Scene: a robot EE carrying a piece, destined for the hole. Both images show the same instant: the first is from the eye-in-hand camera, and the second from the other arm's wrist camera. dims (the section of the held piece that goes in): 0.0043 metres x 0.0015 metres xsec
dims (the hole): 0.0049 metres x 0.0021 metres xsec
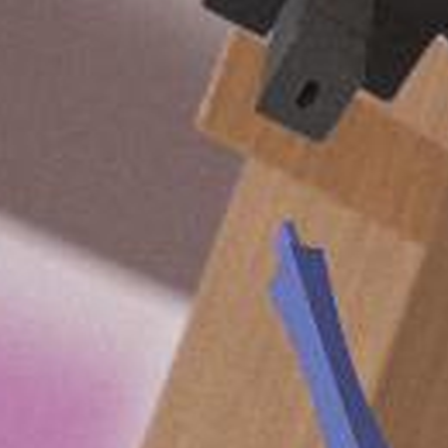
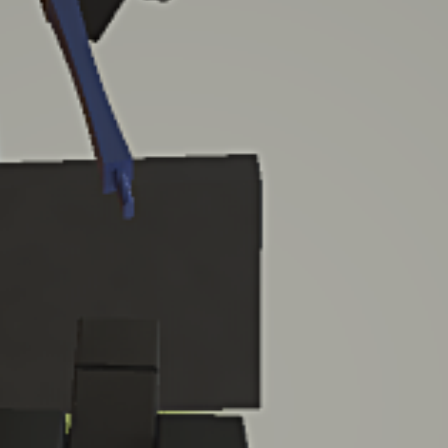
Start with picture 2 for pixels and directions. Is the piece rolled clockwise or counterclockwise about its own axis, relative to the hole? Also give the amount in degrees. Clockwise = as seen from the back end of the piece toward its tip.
Can't tell exactly from this view: somewhere between 7 deg clockwise and 24 deg counterclockwise. A closer look or another angle would help.

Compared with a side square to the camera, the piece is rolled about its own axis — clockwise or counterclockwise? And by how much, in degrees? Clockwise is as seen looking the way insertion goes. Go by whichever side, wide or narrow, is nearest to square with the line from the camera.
Can't tell exactly from this view: somewhere between 3 deg clockwise and 32 deg counterclockwise. I'd look again from closer, or from another side.

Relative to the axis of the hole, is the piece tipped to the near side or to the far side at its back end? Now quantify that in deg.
10 deg to the near side

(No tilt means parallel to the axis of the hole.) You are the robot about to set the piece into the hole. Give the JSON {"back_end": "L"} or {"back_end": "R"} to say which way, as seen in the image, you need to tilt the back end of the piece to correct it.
{"back_end": "R"}

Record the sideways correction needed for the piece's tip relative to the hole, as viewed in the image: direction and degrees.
Left, 19°
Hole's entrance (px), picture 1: [308, 95]
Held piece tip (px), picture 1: [282, 232]
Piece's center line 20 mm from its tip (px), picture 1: [324, 358]
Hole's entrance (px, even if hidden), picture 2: [120, 349]
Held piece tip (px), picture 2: [129, 210]
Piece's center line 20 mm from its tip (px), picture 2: [93, 100]
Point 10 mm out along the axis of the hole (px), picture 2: [124, 289]
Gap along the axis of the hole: 24.5 mm
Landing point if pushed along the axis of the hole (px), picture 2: [120, 348]
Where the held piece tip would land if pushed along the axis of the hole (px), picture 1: [308, 95]
